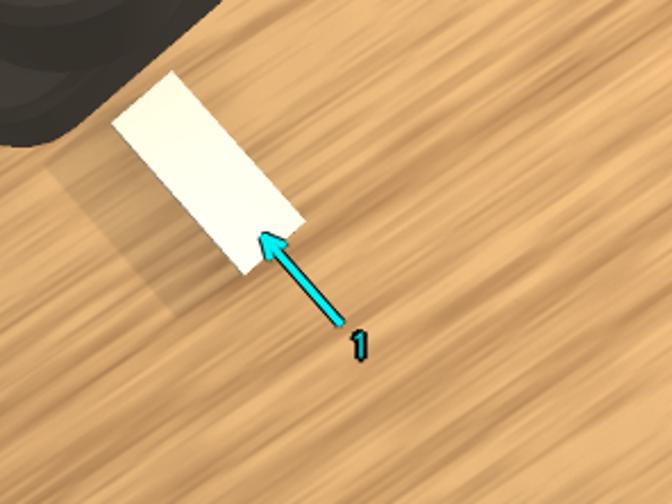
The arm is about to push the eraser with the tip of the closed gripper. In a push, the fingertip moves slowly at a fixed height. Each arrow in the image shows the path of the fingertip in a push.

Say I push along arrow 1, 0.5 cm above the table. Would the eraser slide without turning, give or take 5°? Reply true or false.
true
